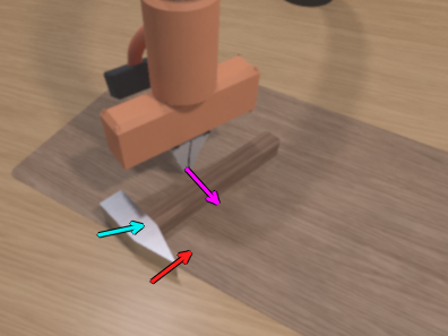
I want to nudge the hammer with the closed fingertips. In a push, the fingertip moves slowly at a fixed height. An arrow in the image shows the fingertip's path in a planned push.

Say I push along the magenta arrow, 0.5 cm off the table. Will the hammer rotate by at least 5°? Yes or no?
Yes
